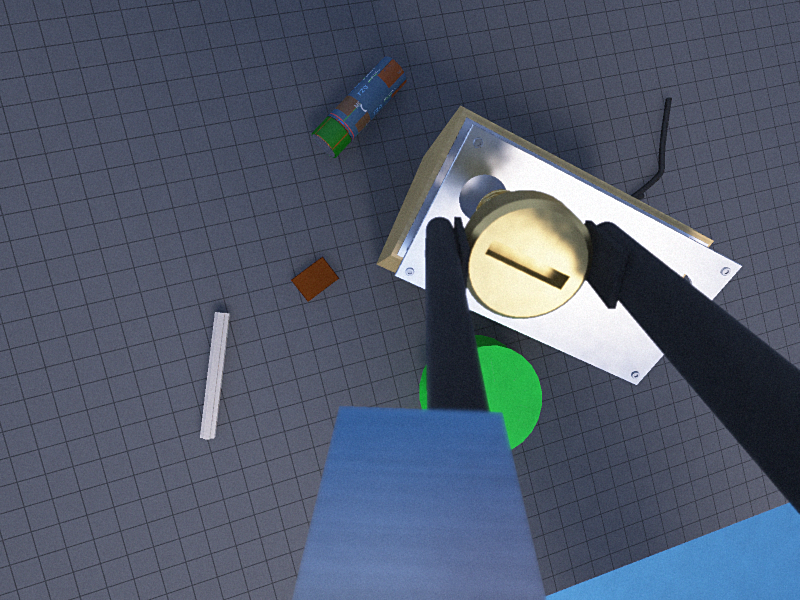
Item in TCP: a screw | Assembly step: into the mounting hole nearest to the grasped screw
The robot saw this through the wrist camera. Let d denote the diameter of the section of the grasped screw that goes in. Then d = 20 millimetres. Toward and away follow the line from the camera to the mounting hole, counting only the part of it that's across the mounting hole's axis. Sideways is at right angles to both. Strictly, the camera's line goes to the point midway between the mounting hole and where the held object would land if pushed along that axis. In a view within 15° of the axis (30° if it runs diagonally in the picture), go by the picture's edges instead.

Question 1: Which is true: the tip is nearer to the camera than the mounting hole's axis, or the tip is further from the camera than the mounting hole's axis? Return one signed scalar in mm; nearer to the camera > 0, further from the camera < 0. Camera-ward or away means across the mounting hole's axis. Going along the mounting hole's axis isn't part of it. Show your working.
Tip at [499, 213], mounting hole at [483, 199]
Gap along the axis ≈ 20.8 mm
Pushed straight in, it lands at [492, 200]
Its miss has a component of 5.4 px further from the camera
Scale that way ≈ 2.21 px/mm
Offset = 5.4 / 2.21 = 2.4 mm
So: -2.4
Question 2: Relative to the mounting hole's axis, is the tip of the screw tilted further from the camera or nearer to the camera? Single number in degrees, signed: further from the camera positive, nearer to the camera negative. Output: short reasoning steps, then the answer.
If it were straight, the screw would be seen about 18° from end-on
It's seen about 18° from end-on
Its back end leans 18 - 18 = 0°
So: 0
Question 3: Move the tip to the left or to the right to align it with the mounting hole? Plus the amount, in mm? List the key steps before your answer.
Tip at [499, 213], mounting hole at [483, 199]
Gap along the axis ≈ 20.8 mm
Pushed straight in, it lands at [492, 200]
Its miss has a component of 7.8 px to the right
Scale that way ≈ 2.37 px/mm
Offset = 7.8 / 2.37 = 3.3 mm
So: left, 3.3 mm
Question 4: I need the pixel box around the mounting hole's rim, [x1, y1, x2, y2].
[459, 174, 507, 222]
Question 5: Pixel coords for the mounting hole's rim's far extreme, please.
[493, 219]
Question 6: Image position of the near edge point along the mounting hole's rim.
[472, 178]
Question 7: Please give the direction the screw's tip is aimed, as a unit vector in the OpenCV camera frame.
[0.04, -0.44, 0.90]
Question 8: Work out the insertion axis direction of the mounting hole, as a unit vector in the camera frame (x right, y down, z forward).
[0.04, -0.44, 0.90]
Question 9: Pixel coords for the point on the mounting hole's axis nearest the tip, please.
[489, 212]
